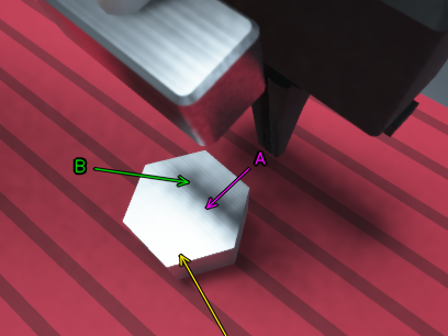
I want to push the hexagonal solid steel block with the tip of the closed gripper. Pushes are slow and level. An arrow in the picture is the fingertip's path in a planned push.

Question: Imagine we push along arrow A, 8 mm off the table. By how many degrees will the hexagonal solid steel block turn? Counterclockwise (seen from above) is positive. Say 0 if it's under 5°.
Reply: 0
